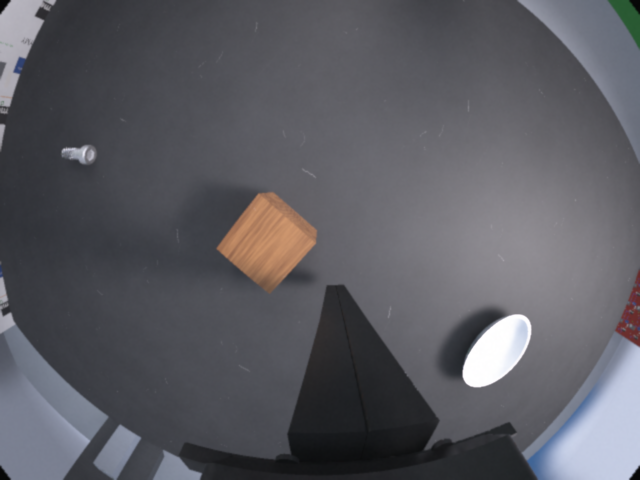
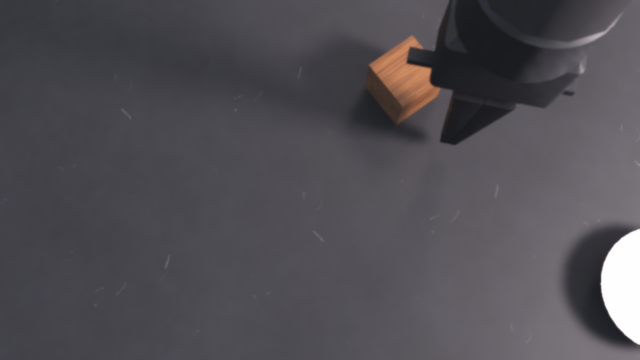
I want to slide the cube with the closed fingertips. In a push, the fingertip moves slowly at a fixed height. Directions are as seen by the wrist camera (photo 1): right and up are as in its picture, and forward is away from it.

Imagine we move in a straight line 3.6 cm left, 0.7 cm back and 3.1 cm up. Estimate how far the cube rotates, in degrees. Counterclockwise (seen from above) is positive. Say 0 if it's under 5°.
0

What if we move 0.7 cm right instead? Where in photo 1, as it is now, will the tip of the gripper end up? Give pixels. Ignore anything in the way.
(345, 289)
